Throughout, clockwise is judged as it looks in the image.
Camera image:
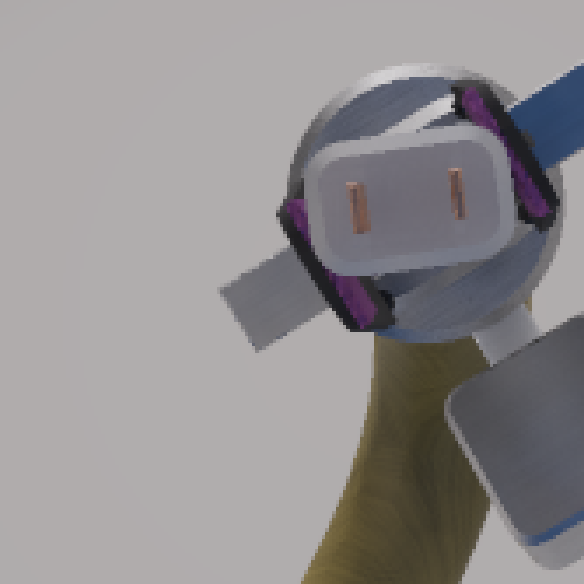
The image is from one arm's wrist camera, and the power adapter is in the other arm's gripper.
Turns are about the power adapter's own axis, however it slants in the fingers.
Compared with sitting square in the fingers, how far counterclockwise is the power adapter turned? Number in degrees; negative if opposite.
-23.9
